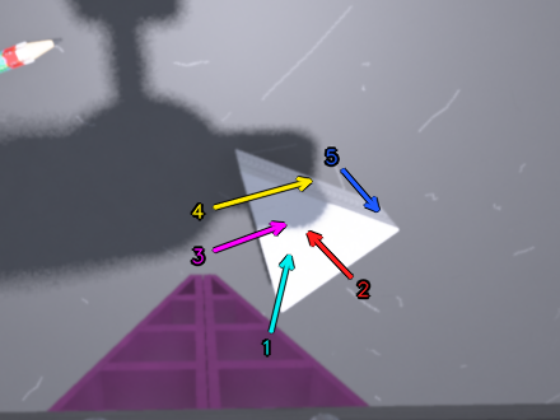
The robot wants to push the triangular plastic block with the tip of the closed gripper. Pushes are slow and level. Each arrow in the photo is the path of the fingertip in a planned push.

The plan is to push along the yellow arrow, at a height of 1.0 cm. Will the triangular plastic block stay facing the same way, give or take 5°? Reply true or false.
false
